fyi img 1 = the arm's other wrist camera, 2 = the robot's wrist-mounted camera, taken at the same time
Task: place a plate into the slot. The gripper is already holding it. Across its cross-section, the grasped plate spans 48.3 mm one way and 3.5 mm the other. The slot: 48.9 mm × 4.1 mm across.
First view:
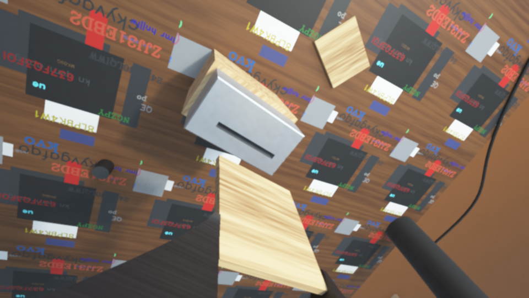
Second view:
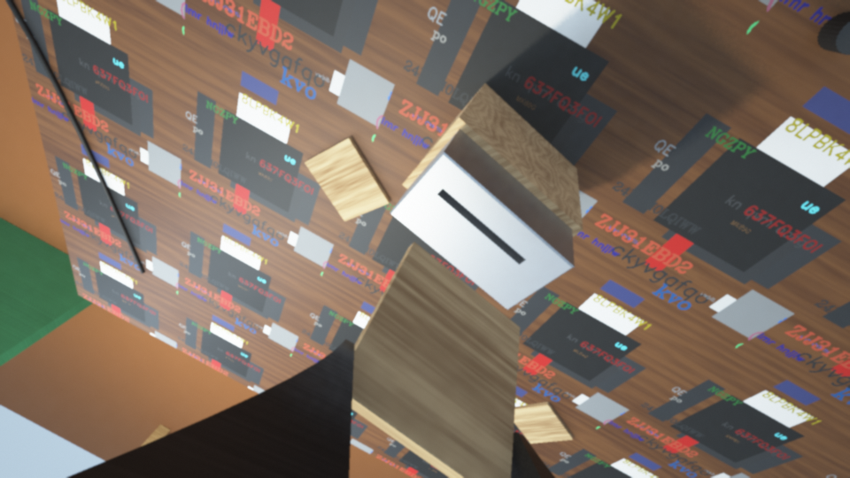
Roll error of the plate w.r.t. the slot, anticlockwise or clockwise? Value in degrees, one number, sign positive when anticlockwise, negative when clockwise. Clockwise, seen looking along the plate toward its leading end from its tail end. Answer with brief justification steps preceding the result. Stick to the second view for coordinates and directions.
Across its leading end, its midline runs from (411, 244) to (516, 329)
Matched to the slot, that would run from (411, 244) to (516, 329)
So it's rolled about 0°
=> 0
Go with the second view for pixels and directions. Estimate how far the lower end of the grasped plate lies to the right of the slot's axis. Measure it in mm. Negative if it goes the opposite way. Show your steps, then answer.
Leading end at (465, 288), slot at (482, 227)
Gap along the axis ≈ 41.9 mm
Pushed straight in, it lands at (484, 226)
Its miss has a component of 1.9 px to the right
Scale that way ≈ 2.32 px/mm
Offset = 1.9 / 2.32 = 0.8 mm
=> 0.8
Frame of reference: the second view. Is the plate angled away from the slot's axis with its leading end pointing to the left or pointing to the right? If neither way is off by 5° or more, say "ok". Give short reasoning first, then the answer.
Leading end at (465, 288)
50 mm back along its center line: (430, 418)
If it were straight, that would be at (424, 421)
The difference has a component of 4.8 px to the right
At about 4.27 px/mm, that's 4.8 / 4.27 = 1.1 mm
Its tail end leans asin(1.1 / 50) = 1° that way, so its leading end points to the left
=> ok
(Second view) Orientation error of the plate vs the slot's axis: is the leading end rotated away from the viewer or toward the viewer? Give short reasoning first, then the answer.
If it were straight, the plate would be seen about 42° from end-on
It's seen about 39° from end-on
Its tail end leans 42 - 39 = 3° toward the viewer, so its leading end points away from the viewer
=> away
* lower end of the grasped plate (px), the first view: (255, 176)
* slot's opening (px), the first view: (247, 141)
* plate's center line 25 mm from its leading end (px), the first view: (262, 209)
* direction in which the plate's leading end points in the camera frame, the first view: [-0.17, -0.50, 0.85]
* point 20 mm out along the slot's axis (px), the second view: (473, 253)
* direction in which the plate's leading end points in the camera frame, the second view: [0.25, -0.49, 0.83]
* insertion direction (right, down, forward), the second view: [0.27, -0.53, 0.81]
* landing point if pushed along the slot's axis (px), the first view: (245, 142)
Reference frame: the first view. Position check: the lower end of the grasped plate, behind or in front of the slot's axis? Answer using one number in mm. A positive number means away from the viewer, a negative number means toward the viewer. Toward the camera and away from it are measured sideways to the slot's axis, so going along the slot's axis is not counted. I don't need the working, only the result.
0.5
